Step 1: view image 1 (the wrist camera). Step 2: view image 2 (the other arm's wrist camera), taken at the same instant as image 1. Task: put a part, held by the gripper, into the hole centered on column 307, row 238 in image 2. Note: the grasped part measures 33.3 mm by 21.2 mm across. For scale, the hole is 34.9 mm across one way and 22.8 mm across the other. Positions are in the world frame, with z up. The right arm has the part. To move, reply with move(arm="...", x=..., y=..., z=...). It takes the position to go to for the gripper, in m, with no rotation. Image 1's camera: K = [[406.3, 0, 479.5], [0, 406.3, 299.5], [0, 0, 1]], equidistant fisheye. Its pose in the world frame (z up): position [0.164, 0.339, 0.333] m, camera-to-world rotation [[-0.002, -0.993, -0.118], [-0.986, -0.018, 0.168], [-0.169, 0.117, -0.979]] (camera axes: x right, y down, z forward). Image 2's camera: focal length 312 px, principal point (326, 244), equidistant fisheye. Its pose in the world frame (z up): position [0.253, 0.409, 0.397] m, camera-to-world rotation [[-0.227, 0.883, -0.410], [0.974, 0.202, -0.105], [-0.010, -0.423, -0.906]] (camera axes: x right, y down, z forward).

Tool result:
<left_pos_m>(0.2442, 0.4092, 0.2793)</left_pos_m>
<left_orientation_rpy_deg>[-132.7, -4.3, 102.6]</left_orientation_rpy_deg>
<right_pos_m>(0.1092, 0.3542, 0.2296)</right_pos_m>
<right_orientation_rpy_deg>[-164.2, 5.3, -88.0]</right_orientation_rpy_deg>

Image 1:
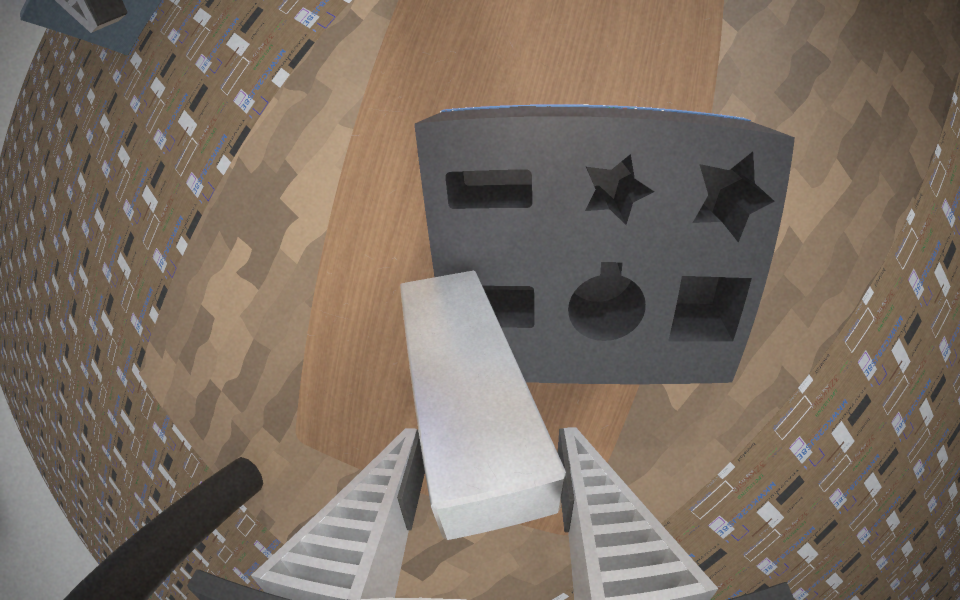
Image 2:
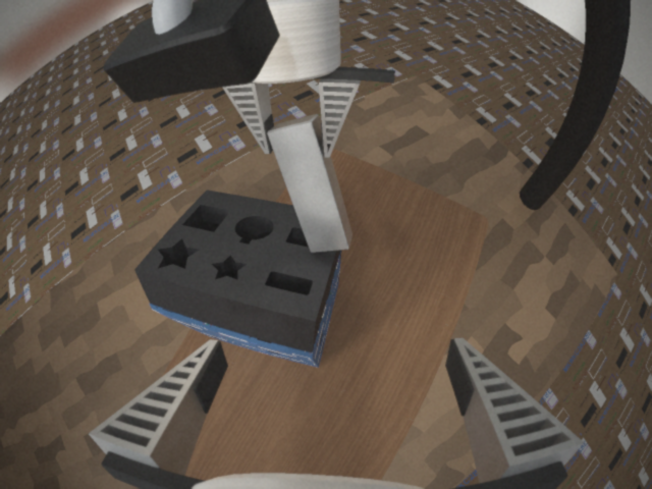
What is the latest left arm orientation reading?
[-132.7, -4.3, 102.6]
